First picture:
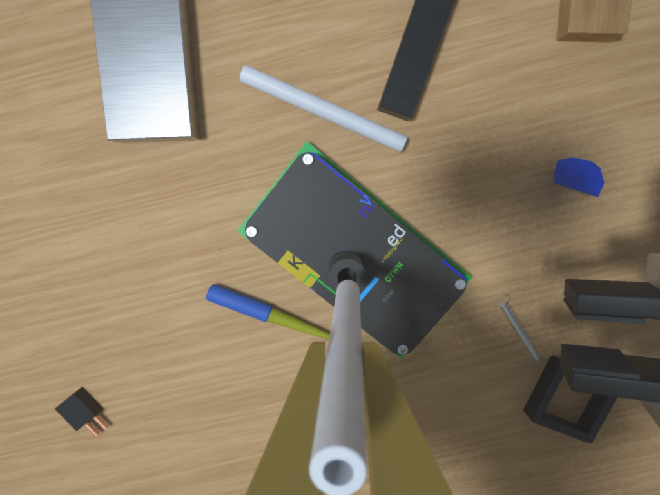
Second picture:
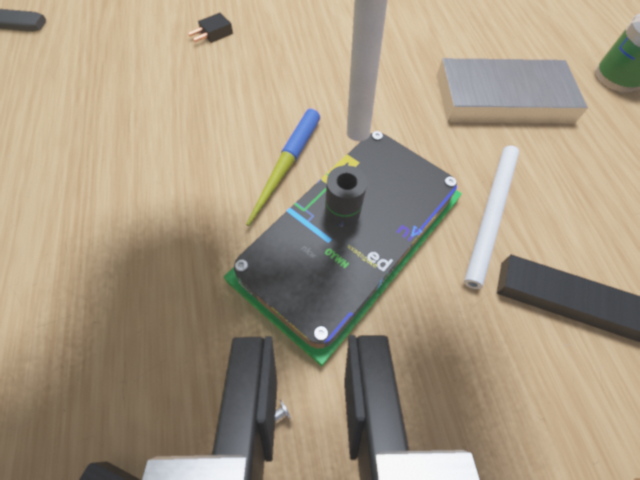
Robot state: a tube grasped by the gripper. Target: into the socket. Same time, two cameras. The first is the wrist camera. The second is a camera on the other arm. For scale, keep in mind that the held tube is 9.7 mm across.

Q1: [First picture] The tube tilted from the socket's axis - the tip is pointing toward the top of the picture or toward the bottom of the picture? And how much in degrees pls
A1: 2.2 deg up

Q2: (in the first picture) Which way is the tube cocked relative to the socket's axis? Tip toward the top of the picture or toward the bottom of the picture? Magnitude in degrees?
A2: 2.2 deg up

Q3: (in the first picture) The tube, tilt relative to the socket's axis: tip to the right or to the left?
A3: right

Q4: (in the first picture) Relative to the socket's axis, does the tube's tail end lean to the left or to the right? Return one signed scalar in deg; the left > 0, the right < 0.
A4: 3.6

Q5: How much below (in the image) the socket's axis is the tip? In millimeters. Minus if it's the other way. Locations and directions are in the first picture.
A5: -1.8

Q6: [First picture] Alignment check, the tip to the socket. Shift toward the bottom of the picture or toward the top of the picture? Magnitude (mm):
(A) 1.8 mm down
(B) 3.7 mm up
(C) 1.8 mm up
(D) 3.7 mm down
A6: A
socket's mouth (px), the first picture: (347, 277)
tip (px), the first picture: (348, 290)
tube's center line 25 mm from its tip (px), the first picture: (346, 312)
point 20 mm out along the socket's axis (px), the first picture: (349, 288)
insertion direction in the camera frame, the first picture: [0.00, -0.15, 0.99]
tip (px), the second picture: (358, 132)
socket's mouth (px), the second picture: (347, 181)
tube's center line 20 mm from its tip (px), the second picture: (362, 90)
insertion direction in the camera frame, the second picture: [-0.03, 0.46, 0.89]
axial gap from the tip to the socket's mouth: 31.2 mm
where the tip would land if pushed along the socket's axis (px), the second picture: (350, 179)
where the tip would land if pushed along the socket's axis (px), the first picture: (345, 274)

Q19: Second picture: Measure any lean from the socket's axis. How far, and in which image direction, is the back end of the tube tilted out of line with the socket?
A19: 2.7° to the left

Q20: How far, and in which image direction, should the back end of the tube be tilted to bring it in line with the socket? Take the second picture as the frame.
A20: 2.7° to the right
